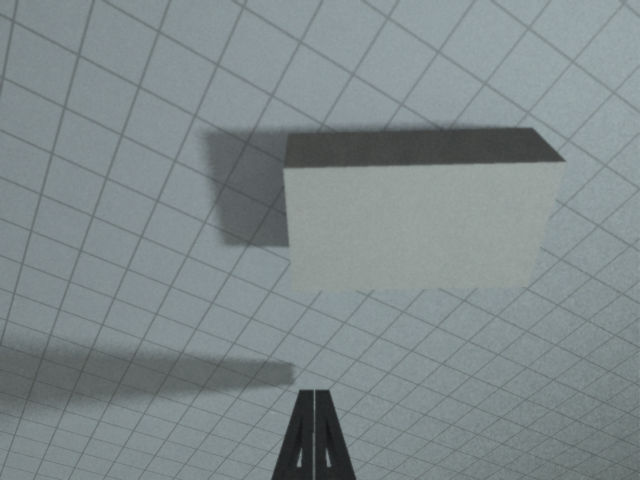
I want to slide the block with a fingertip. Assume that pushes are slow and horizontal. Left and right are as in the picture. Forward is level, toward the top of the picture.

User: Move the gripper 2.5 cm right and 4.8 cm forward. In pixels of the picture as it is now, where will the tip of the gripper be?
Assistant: [454, 237]

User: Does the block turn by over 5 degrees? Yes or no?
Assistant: Yes
